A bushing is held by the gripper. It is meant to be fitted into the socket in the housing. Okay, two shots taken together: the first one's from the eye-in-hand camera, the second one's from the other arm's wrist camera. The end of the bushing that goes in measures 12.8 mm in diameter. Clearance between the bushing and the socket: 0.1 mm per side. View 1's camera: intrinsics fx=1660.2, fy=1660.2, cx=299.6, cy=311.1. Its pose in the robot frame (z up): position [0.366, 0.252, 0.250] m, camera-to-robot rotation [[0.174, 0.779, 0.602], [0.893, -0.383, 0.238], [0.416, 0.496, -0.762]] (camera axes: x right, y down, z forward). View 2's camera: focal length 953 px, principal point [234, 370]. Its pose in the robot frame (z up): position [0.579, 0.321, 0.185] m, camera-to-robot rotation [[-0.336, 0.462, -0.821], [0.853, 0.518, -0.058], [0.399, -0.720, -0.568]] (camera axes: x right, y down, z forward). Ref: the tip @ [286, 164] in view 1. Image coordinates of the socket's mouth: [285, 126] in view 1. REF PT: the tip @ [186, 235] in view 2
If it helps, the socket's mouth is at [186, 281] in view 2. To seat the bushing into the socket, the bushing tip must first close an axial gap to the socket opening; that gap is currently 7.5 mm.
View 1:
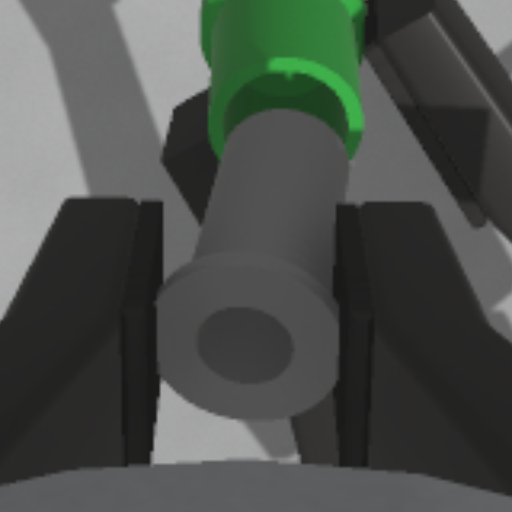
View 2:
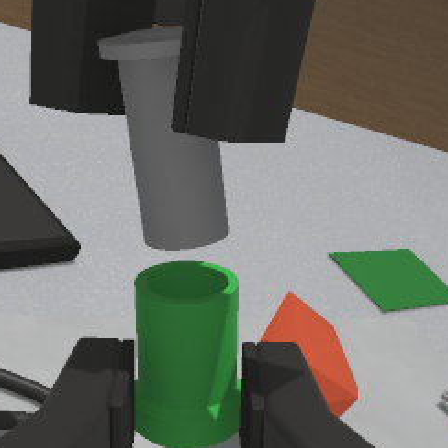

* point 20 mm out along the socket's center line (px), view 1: [287, 237]
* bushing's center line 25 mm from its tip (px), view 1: [251, 317]
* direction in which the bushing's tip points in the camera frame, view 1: [0.12, -0.61, 0.79]
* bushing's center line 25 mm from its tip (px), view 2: [164, 64]
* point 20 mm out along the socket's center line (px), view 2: [185, 154]
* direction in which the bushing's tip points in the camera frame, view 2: [0.10, 0.89, 0.44]
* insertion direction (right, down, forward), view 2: [-0.02, 0.87, 0.50]
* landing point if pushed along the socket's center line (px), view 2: [186, 281]
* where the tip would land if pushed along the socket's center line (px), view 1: [285, 125]
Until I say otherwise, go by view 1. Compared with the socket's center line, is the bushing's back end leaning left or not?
yes
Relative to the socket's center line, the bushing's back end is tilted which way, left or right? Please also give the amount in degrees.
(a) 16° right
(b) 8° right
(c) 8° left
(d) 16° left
c
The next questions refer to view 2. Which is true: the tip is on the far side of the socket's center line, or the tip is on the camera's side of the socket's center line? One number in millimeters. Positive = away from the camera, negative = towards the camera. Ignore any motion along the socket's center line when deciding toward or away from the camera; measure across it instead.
0.1
